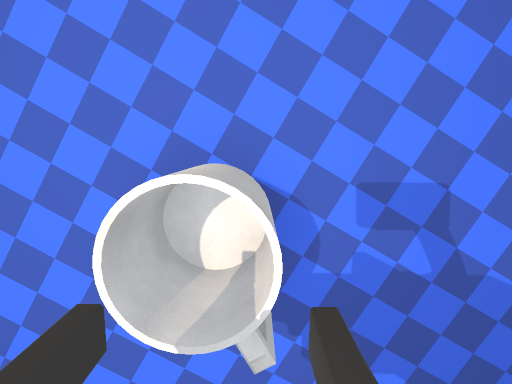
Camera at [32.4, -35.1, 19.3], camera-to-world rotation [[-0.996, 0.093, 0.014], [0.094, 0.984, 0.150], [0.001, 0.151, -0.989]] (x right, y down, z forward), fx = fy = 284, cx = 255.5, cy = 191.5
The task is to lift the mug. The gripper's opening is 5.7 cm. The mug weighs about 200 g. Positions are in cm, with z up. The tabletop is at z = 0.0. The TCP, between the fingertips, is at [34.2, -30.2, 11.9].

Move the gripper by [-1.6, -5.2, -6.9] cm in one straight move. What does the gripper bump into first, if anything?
The mug
